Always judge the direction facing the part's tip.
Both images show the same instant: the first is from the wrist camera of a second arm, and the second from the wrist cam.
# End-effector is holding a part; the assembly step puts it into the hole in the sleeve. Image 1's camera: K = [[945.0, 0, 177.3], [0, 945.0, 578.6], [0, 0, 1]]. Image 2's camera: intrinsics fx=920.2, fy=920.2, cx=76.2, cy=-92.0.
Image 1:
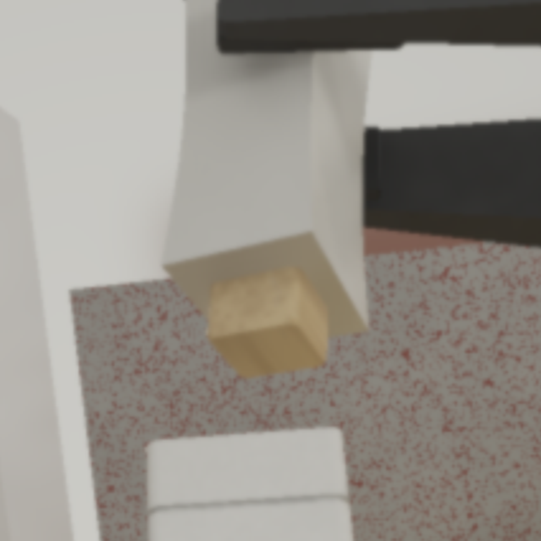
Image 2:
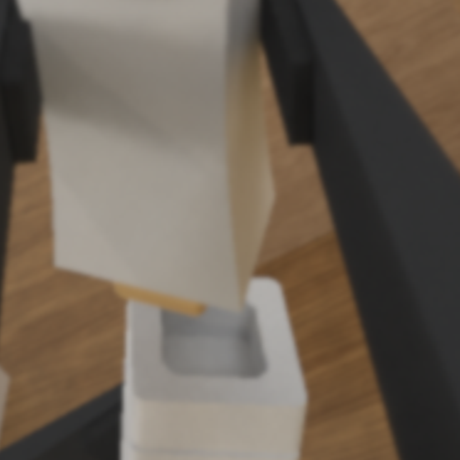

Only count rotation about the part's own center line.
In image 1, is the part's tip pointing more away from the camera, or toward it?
toward

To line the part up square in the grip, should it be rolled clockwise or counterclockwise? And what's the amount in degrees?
21° clockwise
